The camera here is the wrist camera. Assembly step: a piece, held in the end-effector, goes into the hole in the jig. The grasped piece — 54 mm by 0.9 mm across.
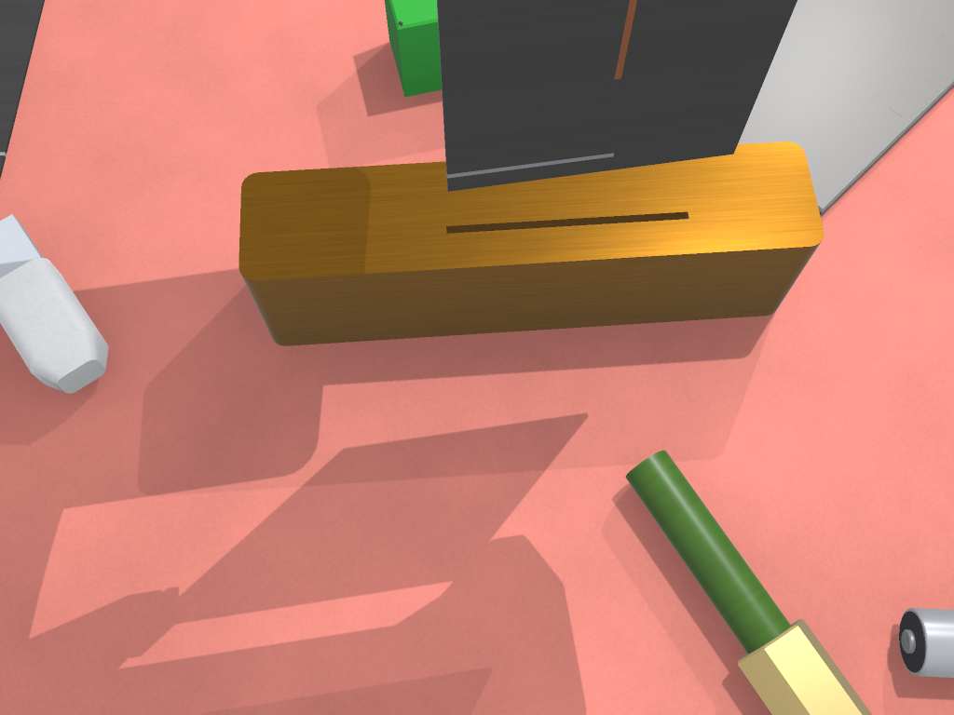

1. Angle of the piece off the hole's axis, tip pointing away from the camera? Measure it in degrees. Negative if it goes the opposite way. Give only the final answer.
0.0
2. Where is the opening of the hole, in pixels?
[567, 222]
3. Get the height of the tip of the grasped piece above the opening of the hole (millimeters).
37 mm
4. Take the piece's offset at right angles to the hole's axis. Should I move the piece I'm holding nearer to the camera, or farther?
I should move it farther.
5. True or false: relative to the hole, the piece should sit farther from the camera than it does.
True
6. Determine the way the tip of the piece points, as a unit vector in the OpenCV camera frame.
[0.00, 0.39, 0.92]
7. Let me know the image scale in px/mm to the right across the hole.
4.4
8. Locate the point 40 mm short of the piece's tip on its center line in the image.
[620, 16]
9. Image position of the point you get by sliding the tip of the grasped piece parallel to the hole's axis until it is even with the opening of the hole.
[573, 266]
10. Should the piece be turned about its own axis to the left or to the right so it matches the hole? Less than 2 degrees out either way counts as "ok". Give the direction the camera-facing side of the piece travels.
Left
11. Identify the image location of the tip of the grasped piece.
[591, 171]
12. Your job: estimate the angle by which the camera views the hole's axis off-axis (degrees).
31.5 degrees
